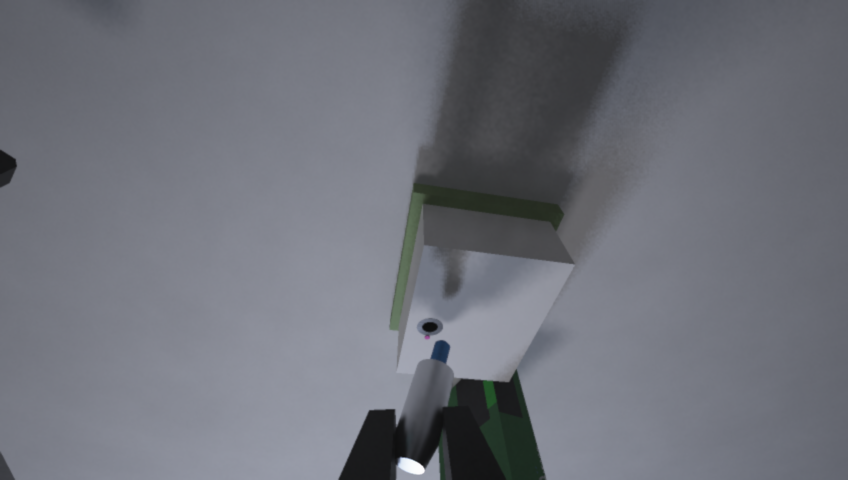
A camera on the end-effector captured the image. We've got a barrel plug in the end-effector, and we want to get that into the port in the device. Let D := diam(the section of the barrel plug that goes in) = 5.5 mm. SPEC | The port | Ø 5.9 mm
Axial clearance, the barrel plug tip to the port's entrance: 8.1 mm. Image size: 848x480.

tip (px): [443, 343]
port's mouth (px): [429, 327]
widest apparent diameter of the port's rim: 16 px
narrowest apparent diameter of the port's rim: 10 px
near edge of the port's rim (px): [429, 321]
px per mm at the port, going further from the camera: 1.8
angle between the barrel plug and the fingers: 24 degrees
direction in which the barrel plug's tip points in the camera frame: [0.27, -0.56, 0.78]
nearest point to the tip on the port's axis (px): [430, 345]
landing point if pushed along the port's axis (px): [441, 325]
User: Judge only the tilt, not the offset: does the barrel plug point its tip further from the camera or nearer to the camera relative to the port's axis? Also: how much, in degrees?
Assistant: further, 1 degree
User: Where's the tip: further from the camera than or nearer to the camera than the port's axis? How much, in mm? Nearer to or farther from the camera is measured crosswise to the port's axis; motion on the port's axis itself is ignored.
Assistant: nearer, 0.7 mm
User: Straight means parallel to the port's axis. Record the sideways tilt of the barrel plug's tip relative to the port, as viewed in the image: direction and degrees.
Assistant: Right, 16°
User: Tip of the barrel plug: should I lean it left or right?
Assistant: Left.
